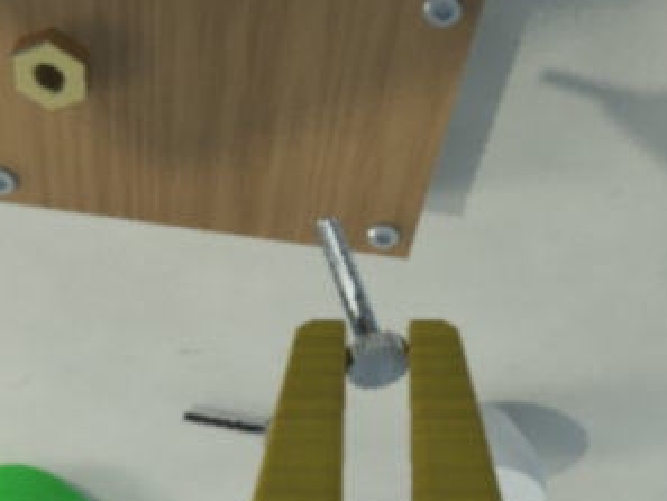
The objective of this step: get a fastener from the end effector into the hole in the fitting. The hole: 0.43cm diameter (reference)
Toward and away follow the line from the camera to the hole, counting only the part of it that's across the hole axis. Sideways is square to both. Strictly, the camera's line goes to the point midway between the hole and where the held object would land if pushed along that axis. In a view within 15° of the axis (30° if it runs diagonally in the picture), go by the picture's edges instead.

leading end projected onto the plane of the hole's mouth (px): (335, 79)
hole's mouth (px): (48, 78)
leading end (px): (327, 225)
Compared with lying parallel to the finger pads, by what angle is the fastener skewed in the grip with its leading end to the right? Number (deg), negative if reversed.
-16
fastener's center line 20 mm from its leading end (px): (373, 349)
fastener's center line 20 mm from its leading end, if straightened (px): (320, 350)
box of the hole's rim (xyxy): [32, 65, 63, 91]
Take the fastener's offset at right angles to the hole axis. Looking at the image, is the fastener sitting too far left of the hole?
No
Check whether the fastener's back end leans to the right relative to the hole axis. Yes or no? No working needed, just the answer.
yes
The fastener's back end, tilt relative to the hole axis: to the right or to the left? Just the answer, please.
right
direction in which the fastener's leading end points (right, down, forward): [-0.28, -0.73, 0.62]
